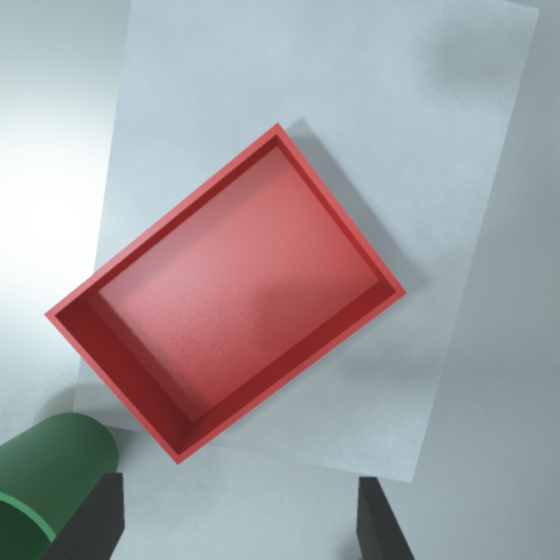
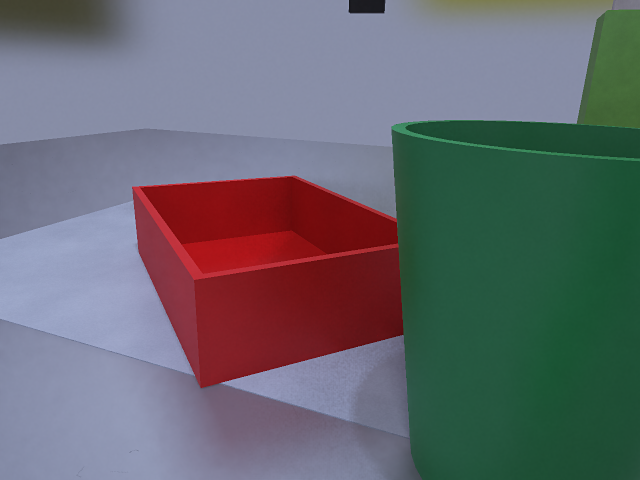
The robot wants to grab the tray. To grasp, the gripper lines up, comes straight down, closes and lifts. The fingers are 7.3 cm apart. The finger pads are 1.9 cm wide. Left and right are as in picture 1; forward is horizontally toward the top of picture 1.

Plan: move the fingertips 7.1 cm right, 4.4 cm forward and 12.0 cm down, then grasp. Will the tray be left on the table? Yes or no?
No
